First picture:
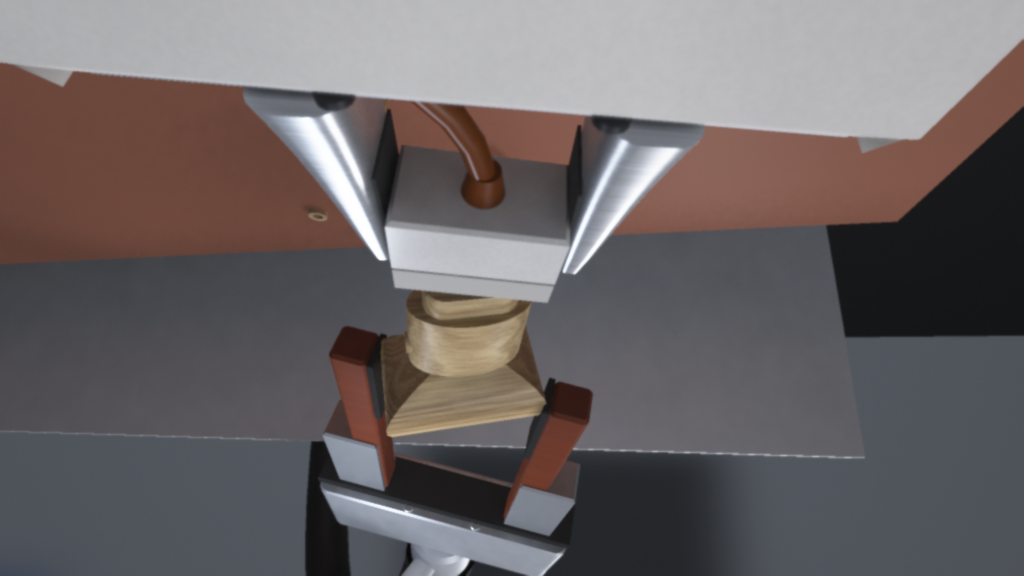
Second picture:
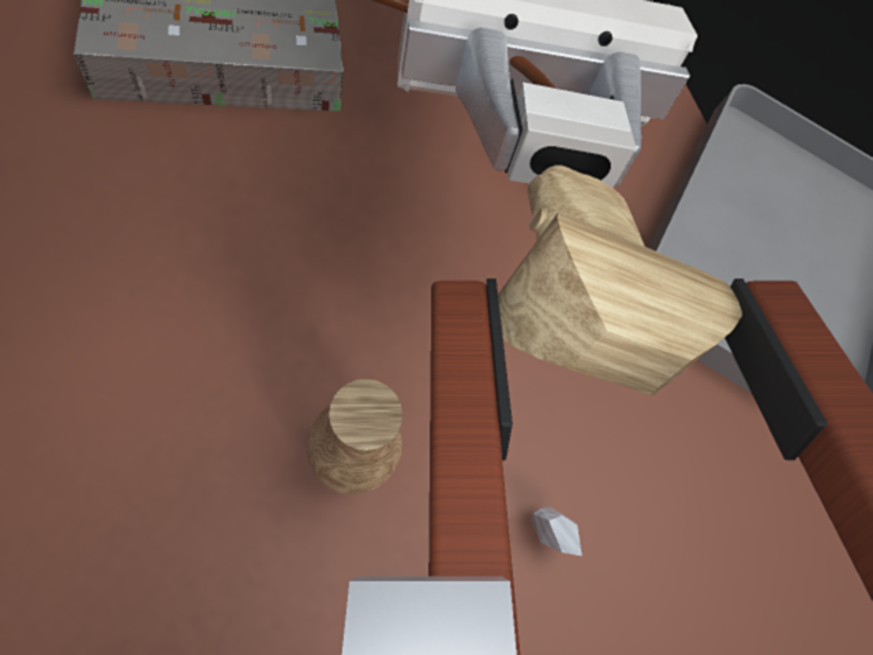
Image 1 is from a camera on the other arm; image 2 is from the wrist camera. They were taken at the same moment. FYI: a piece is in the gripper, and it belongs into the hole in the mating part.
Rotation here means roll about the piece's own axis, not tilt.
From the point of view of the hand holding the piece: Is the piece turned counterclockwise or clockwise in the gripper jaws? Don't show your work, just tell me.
clockwise

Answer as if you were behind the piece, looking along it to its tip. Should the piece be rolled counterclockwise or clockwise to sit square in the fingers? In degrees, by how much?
counterclockwise, 25°
